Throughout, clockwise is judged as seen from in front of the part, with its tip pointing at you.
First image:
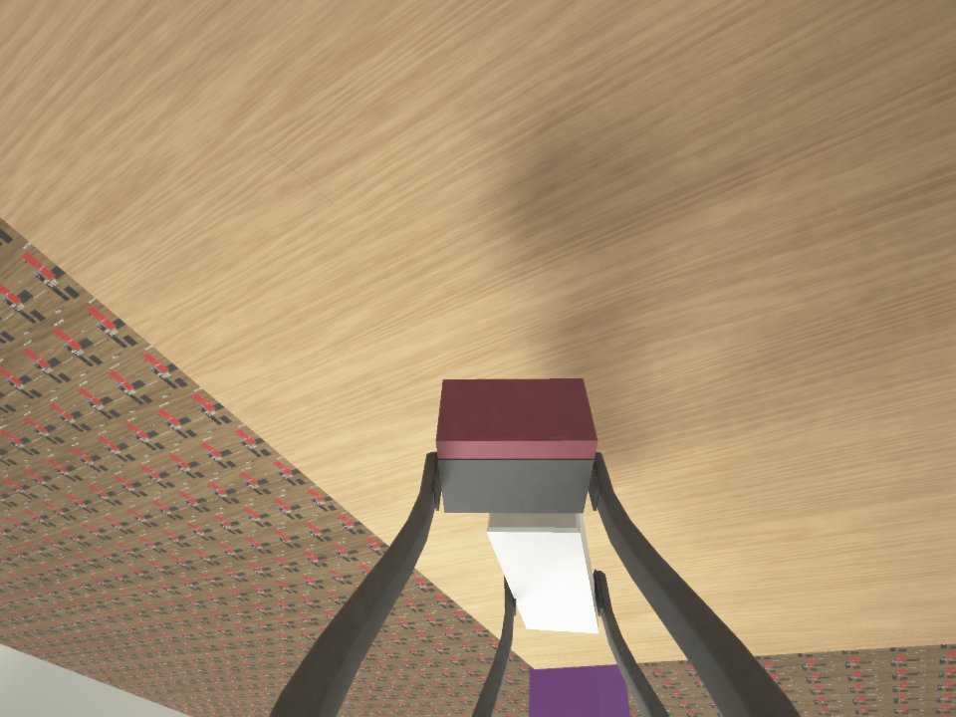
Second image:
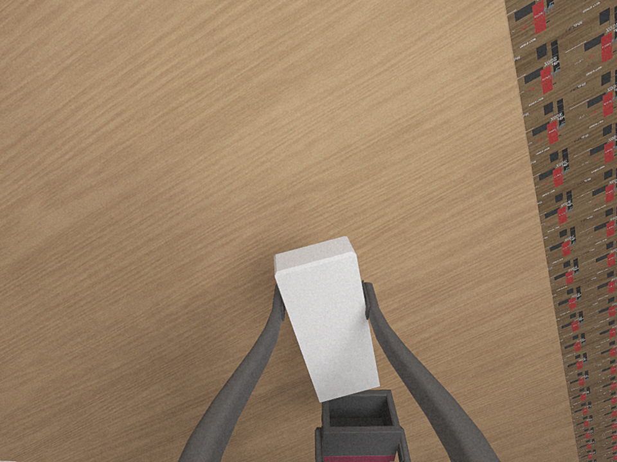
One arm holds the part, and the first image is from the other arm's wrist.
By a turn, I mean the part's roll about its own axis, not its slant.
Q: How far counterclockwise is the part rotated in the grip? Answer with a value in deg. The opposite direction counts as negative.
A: -7
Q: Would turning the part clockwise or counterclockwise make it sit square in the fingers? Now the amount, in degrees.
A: 7 degrees counterclockwise
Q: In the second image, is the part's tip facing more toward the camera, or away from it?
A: away
